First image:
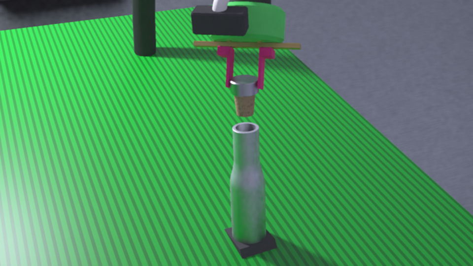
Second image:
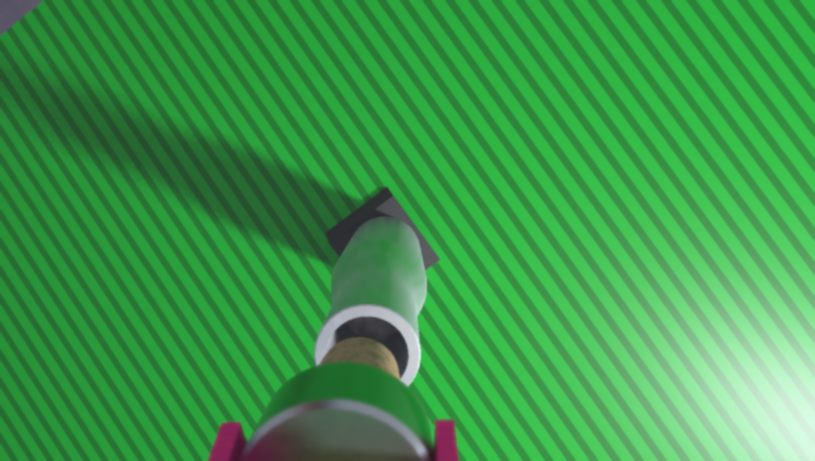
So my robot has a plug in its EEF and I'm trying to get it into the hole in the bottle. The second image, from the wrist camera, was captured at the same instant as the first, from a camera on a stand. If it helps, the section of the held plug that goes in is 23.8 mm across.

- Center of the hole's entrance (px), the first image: (245, 127)
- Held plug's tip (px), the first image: (245, 113)
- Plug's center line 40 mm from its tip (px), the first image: (244, 81)
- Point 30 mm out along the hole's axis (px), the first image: (245, 104)
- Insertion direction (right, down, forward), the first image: [0.04, 0.91, 0.42]
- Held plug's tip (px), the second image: (359, 374)
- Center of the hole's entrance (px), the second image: (367, 355)
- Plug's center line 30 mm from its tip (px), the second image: (344, 449)
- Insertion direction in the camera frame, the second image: [-0.01, -0.16, 0.99]
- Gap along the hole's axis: 19.3 mm
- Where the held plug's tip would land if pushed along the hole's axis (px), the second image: (365, 343)
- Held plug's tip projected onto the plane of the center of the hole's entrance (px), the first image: (245, 128)
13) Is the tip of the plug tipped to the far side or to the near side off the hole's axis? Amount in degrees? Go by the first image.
0 degrees
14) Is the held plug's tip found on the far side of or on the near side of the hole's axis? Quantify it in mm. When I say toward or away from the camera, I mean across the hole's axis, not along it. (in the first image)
Near side, 3.8 mm
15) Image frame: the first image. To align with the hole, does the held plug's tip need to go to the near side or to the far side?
Far side
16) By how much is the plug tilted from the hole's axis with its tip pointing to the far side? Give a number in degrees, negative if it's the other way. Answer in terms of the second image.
0
